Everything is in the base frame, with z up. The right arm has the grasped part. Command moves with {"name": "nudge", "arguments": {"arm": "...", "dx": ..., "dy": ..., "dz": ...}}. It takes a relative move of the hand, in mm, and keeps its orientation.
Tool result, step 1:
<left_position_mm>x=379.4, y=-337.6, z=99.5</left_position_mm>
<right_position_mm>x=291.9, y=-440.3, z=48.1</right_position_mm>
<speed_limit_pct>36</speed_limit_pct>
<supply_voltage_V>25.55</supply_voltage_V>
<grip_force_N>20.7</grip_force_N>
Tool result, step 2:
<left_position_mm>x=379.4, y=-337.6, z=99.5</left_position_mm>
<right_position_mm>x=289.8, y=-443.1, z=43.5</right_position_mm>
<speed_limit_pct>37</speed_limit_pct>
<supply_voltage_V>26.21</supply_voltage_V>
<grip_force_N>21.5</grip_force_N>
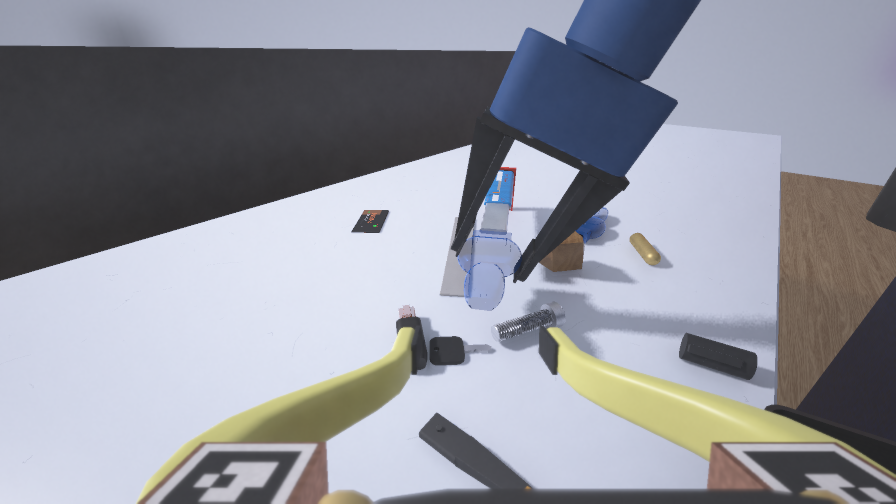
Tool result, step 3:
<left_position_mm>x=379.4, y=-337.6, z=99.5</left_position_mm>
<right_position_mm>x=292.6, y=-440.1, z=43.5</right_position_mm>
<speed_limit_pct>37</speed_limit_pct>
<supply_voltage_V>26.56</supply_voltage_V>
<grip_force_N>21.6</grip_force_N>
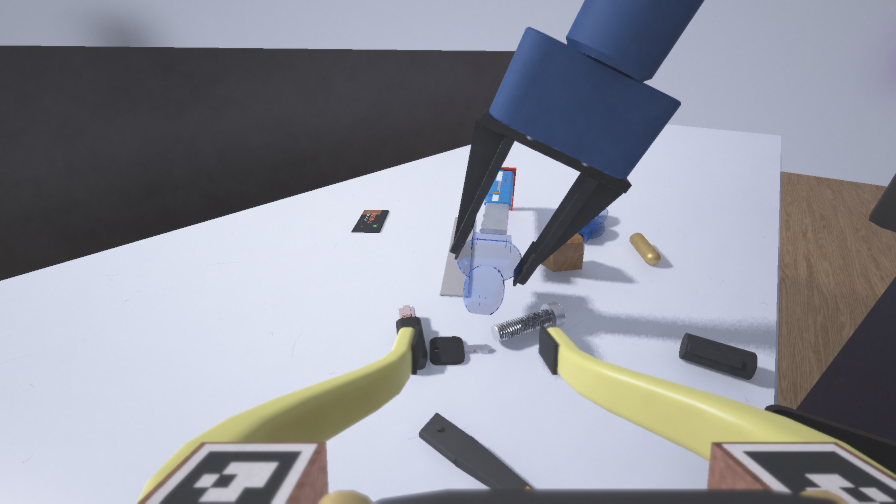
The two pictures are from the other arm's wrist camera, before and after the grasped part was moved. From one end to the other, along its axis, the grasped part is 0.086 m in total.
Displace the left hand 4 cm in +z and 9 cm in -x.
{"name": "nudge", "arguments": {"arm": "left", "dx": -90.0, "dy": 0.0, "dz": 40.0}}
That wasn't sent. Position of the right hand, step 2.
x=289.8, y=-443.1, z=43.5
